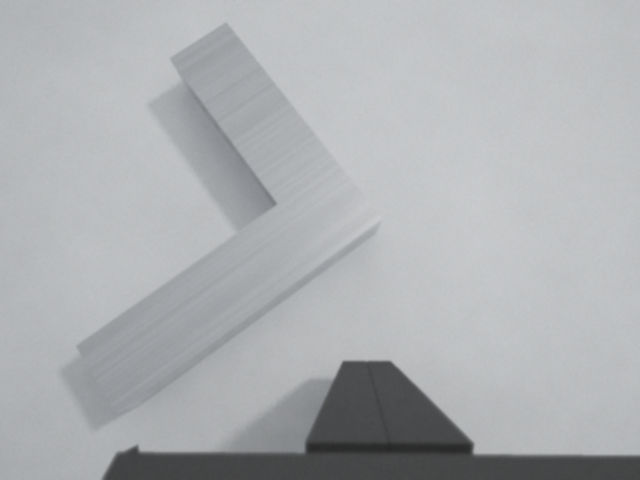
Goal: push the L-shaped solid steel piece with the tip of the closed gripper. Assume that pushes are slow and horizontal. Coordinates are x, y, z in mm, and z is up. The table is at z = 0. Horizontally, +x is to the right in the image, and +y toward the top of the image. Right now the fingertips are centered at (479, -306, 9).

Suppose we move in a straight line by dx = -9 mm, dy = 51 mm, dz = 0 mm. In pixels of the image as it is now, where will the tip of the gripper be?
(333, 209)

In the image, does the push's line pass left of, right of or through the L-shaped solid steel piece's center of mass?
Right of it

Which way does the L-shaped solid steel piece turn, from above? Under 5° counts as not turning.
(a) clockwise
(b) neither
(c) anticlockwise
c

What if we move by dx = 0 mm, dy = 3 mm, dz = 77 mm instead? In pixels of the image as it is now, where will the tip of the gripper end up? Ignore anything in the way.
(413, 410)
